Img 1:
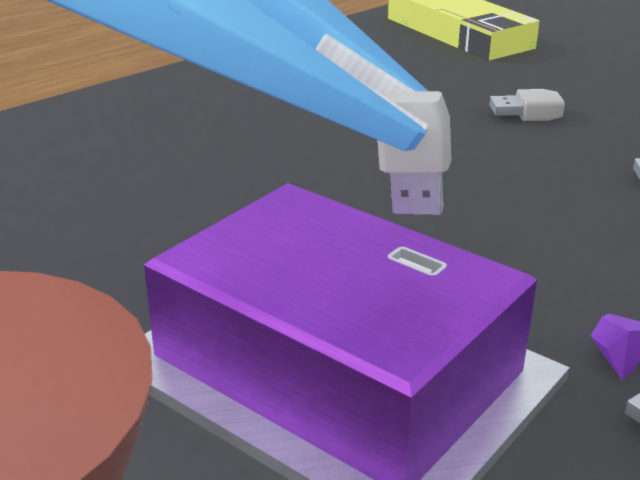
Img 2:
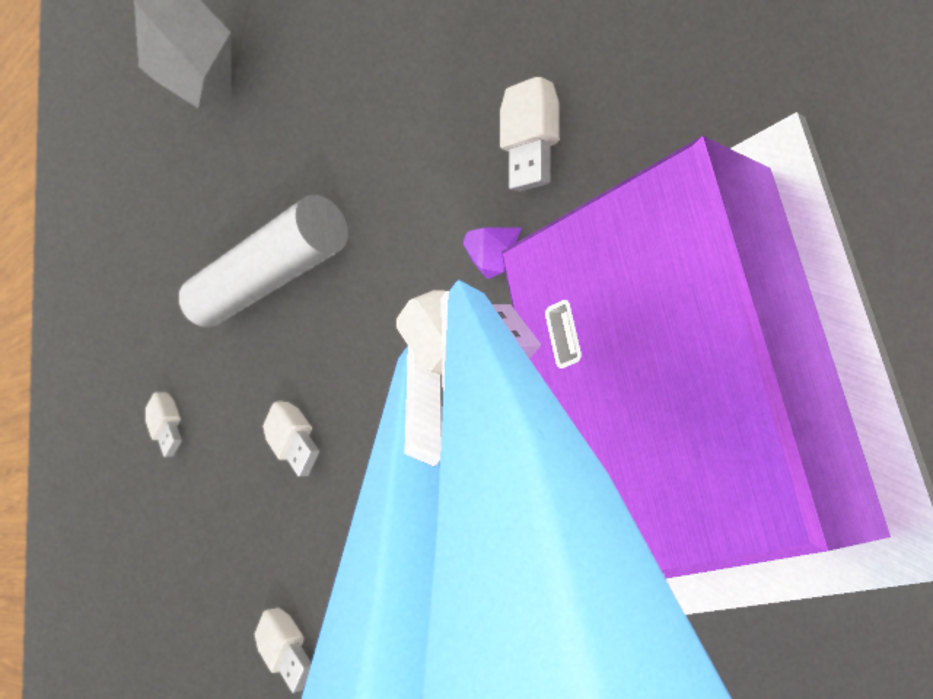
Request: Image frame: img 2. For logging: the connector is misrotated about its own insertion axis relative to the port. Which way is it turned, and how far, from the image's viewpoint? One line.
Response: counterclockwise 23.6 degrees
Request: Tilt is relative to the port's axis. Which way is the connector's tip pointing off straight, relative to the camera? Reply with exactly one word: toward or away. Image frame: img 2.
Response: away
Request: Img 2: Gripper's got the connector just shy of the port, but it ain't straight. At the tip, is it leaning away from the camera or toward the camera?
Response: Away
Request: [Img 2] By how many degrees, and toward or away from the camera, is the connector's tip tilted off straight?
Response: 3.8 degrees, away from the camera.
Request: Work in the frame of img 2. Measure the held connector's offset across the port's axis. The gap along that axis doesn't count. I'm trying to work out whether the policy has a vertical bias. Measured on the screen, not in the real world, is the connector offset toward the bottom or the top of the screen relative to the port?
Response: Bottom
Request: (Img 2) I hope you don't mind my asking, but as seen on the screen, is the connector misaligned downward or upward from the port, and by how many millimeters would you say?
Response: Downward, 1 mm
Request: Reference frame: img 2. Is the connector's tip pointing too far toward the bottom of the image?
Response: No
